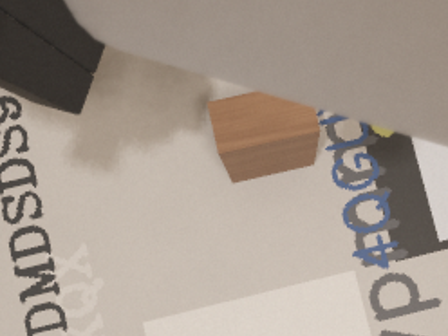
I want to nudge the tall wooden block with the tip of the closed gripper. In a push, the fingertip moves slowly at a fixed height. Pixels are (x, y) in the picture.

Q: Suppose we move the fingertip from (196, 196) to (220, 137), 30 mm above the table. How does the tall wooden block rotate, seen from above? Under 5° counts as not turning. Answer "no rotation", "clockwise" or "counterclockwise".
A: clockwise
